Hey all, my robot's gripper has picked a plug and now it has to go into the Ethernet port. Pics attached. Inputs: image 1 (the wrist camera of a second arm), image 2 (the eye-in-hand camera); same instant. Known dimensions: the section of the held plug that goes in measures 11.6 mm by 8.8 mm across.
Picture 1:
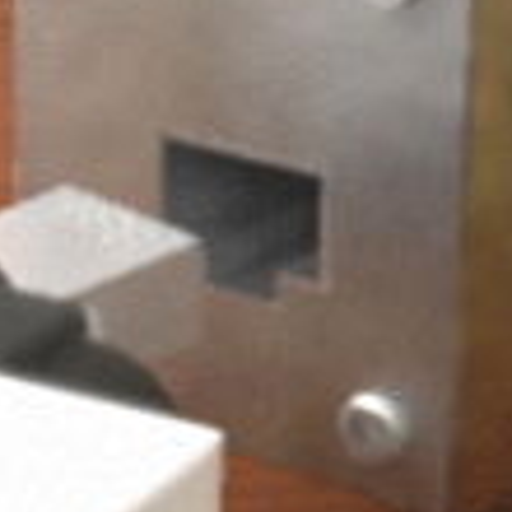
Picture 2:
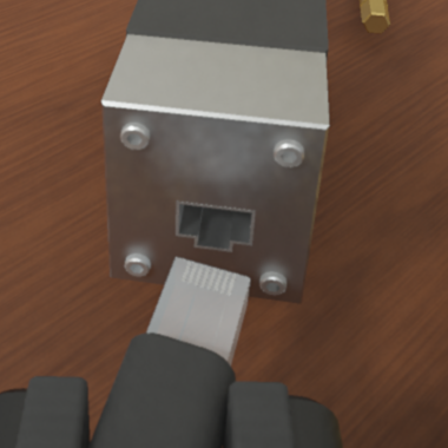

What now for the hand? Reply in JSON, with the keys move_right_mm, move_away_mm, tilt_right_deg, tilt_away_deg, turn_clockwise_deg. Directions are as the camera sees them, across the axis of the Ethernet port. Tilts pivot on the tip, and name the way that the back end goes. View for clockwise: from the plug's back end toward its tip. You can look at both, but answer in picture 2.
{"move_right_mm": -0.8, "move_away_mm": 0.9, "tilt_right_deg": 9, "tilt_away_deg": -2, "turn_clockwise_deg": -1}

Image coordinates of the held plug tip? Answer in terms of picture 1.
[135, 260]

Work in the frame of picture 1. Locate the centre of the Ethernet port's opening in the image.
[241, 209]

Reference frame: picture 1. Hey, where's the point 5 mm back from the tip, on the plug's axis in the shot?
[75, 285]

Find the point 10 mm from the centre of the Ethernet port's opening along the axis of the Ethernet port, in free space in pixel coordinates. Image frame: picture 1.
[145, 259]

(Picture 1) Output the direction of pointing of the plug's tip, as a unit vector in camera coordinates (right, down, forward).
[0.78, -0.36, 0.51]

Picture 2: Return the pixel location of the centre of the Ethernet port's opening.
[214, 223]

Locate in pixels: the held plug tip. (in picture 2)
[211, 280]

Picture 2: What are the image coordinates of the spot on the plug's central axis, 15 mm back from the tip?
[182, 370]

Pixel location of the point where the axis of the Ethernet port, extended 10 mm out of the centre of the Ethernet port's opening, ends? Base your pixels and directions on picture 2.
[207, 272]

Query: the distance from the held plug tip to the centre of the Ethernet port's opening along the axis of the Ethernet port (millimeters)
12.1

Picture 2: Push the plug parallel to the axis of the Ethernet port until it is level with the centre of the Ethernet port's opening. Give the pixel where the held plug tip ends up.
[219, 220]

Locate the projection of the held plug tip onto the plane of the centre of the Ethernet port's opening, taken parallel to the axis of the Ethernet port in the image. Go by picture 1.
[252, 199]

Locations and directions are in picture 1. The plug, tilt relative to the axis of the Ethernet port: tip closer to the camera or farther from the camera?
closer
